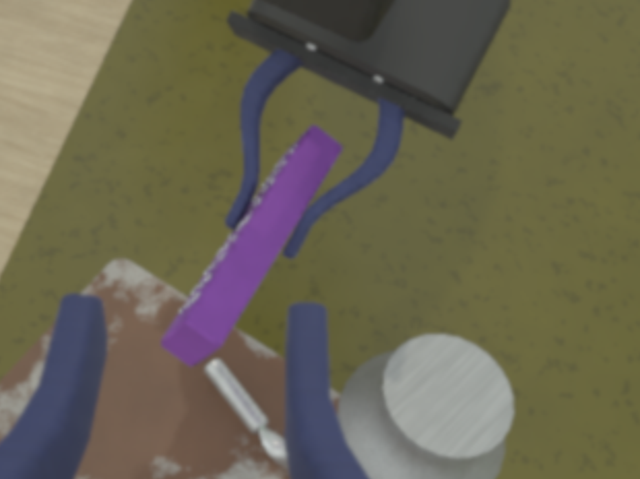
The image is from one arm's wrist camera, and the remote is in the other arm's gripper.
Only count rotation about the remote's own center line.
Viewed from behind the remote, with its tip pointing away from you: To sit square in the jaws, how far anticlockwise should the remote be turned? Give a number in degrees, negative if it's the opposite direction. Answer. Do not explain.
-18.1

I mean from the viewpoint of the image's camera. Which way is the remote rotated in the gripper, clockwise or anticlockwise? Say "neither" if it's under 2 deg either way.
clockwise
